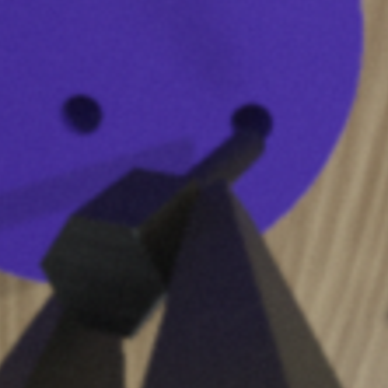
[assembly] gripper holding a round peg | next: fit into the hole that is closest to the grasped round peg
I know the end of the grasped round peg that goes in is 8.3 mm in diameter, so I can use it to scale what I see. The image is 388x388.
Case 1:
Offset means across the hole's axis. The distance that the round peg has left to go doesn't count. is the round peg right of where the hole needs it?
no
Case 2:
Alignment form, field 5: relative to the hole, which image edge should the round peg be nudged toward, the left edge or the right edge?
Right edge
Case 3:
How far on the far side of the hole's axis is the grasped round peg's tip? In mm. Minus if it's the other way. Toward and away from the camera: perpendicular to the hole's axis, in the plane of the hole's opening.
+1.2
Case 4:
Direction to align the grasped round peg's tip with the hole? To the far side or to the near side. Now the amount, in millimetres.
near side, 1.2 mm
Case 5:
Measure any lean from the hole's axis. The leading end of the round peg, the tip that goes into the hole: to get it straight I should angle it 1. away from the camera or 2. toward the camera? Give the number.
2
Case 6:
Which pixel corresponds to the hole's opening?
x=251, y=123
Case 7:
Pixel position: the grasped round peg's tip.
x=247, y=144
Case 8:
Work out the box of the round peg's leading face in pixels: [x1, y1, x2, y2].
[230, 126, 265, 162]
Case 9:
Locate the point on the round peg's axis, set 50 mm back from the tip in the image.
x=163, y=222
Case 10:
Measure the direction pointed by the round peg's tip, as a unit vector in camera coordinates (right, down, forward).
[0.35, -0.37, 0.86]
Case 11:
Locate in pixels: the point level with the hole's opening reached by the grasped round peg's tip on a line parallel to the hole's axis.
x=245, y=129
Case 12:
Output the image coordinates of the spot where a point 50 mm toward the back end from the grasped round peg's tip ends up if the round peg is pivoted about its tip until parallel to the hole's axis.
x=263, y=248
